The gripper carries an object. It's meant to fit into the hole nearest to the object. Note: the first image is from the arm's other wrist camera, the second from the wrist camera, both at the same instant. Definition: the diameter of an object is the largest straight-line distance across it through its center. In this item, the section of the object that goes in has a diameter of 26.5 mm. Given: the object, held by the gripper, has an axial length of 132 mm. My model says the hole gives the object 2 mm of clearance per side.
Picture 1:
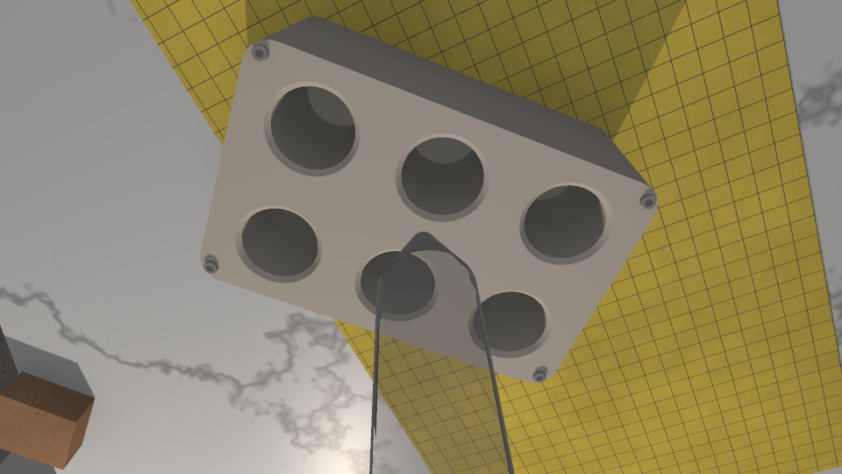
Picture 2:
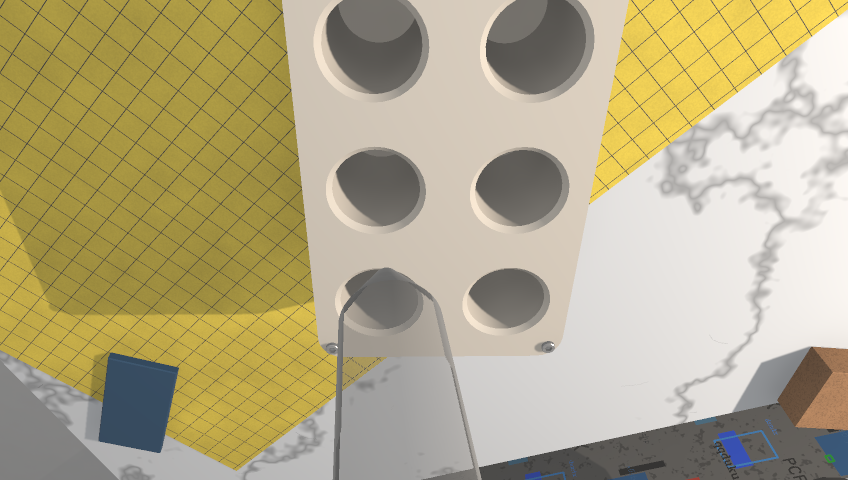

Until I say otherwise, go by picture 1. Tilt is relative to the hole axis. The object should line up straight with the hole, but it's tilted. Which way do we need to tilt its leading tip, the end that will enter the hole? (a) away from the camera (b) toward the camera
a
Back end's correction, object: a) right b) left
b
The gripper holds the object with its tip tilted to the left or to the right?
The tip is tilted to the left.
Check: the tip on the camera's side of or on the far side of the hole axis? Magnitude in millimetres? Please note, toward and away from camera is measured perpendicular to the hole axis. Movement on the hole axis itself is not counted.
far side, 3.1 mm
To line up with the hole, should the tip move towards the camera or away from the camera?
towards
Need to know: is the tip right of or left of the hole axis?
left
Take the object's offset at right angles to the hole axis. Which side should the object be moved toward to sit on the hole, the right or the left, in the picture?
right
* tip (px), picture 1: (423, 240)
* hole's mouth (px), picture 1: (442, 179)
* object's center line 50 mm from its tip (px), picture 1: (432, 365)
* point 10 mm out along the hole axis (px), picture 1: (441, 189)
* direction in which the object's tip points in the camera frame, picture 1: [-0.04, -0.55, 0.83]
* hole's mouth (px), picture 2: (376, 192)
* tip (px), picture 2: (386, 277)
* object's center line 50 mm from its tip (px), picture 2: (398, 395)
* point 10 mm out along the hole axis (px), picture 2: (374, 207)
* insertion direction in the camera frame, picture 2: [-0.02, -0.55, 0.83]
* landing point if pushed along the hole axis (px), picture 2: (389, 201)
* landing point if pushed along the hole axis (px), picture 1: (428, 186)
